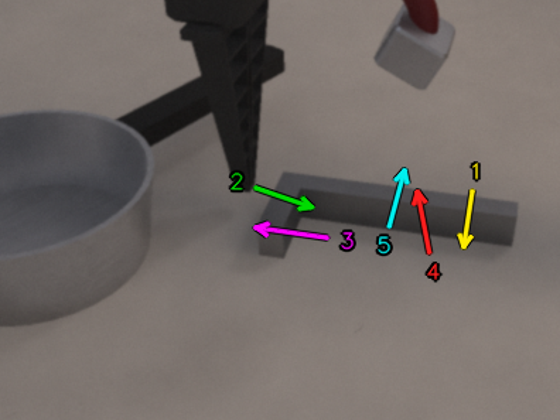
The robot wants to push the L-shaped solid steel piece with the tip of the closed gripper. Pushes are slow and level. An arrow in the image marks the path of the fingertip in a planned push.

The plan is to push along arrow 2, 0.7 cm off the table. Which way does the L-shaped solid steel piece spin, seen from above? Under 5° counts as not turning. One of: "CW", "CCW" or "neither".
neither
